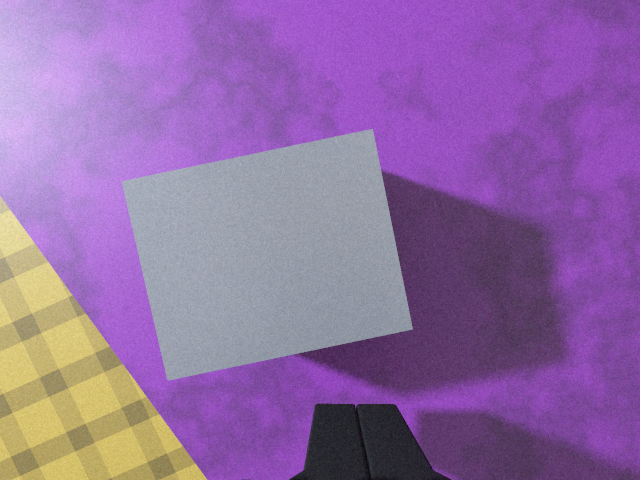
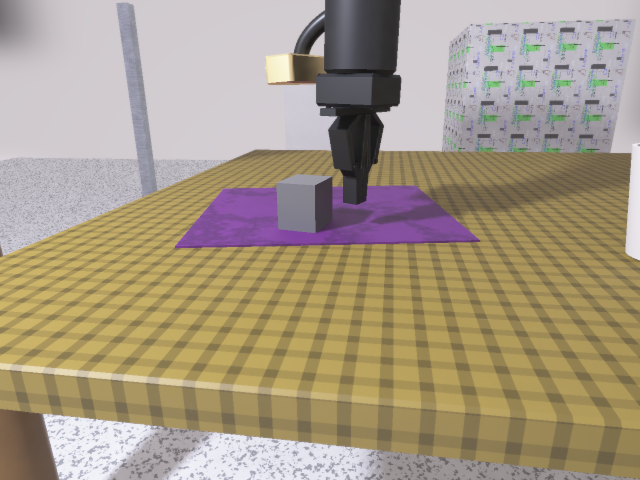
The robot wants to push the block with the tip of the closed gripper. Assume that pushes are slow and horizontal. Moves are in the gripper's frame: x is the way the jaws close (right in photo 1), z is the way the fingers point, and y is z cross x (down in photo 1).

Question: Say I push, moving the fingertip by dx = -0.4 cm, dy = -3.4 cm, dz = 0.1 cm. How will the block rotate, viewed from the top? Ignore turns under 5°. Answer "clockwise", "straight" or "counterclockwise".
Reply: counterclockwise
